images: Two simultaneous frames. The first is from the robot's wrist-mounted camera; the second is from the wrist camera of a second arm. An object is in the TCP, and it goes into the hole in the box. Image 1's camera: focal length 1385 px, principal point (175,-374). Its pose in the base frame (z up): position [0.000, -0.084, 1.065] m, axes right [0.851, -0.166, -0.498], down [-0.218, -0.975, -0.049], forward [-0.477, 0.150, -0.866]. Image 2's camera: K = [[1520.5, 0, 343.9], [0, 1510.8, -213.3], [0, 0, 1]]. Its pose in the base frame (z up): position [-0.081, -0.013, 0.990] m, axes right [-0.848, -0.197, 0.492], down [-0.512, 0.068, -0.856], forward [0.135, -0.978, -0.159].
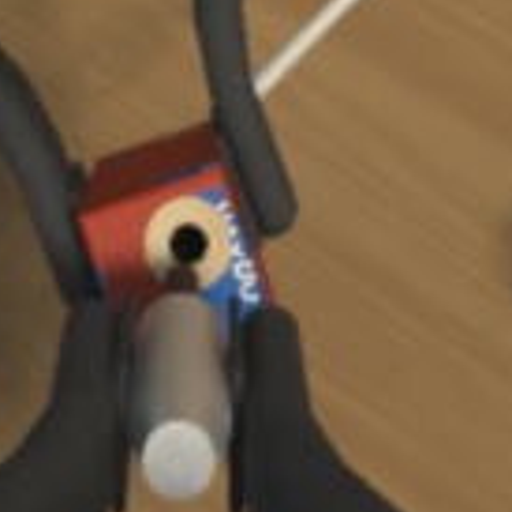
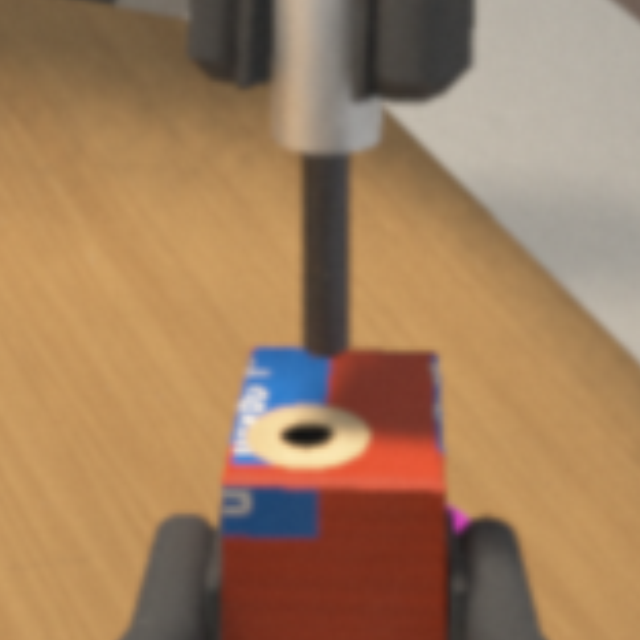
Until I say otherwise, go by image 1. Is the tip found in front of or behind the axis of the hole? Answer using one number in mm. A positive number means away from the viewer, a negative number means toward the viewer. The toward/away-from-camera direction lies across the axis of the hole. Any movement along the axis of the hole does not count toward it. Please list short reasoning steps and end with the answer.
Image 1: tip at (182,281), hole at (188,243)
Image 2: tip at (325,352), hole at (307,435)
Let g be the gap along the axis, d the offset away from image 1's camera, and s the offset to the right in image 1
s ≈ -0.7 mm
In image 1 it looks 3.7 mm out along the axis: 0.26 g + 0.96 d + 0.01 s = 3.7
In image 2 it looks 6.3 mm out along the axis: 0.89 g + 0.42 d + 0.18 s = 6.3
Solving: g = 6.2 mm, d = 2.2 mm
So: 2.2
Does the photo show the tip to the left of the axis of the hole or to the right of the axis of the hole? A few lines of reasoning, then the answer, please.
Tip at (182,281), hole at (188,243)
Gap along the axis ≈ 6.2 mm
Pushed straight in, it lands at (182,264)
Its miss has a component of 5.9 px to the left
Scale that way ≈ 8.82 px/mm
Offset = 5.9 / 8.82 = 0.7 mm
So: Left
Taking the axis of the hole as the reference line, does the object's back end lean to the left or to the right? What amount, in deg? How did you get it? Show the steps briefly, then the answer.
Tip at (182,281)
30 mm back along its center line: (180,390)
If it were straight, that would be at (179,390)
The difference has a component of 0.3 px to the right
At about 11.44 px/mm, that's 0.3 / 11.44 = 0.0 mm
Its back end leans asin(0.0 / 30) = 0° that way
So: 0 deg
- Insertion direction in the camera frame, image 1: [0.01, 0.15, 0.99]
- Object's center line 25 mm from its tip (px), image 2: (327,51)
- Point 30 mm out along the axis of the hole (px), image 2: (309,72)
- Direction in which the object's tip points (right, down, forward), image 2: [-0.01, 1.00, 0.07]
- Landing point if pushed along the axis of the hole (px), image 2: (325,425)
